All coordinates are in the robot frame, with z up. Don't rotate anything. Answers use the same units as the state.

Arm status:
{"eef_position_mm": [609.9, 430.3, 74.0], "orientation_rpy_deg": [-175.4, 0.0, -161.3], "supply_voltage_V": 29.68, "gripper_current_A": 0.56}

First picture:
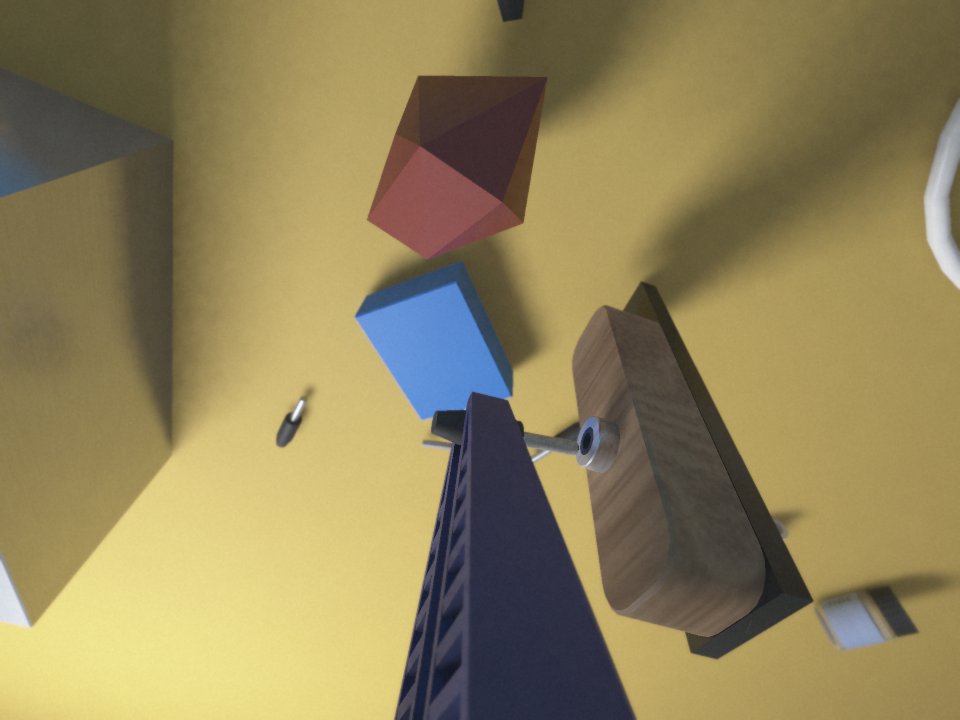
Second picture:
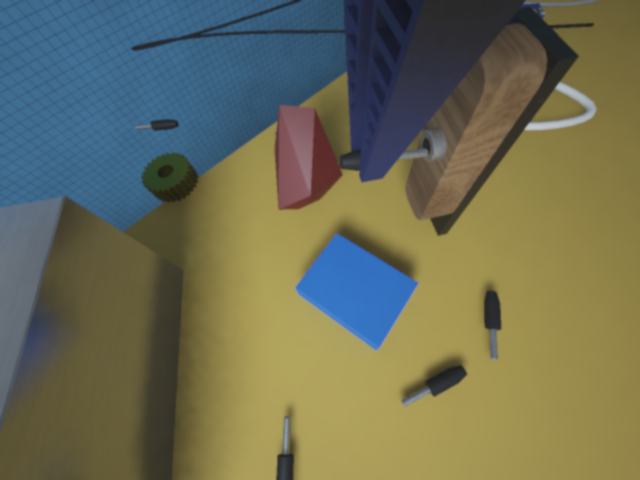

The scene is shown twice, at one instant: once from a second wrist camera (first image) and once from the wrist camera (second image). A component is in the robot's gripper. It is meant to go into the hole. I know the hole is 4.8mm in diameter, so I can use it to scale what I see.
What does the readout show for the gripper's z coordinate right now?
74.0 mm

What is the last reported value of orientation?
[-175.4, 0.0, -161.3]
